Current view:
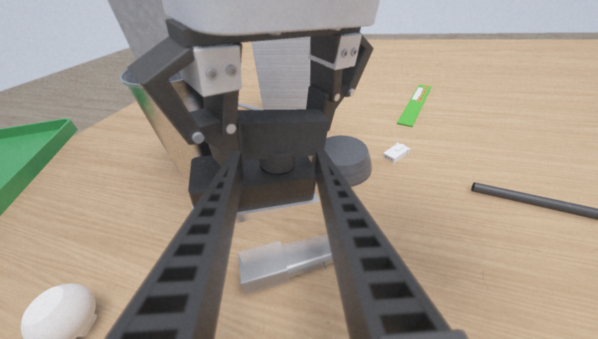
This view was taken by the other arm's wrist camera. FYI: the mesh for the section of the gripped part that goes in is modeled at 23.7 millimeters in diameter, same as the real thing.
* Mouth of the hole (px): [277, 164]
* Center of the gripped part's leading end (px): [277, 163]
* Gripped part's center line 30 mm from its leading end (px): [279, 121]
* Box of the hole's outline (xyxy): [259, 154, 294, 175]
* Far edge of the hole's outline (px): [277, 154]
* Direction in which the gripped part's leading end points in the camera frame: [-0.11, 0.80, 0.59]
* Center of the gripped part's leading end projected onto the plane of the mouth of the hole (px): [276, 166]
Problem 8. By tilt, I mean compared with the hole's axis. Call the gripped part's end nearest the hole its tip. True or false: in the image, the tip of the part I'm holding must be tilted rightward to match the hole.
True
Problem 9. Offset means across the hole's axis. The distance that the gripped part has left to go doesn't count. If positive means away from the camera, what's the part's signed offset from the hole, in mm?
-3 mm
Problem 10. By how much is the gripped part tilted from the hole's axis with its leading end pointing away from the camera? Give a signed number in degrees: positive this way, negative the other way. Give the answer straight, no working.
-2
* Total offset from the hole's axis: 0.003 m
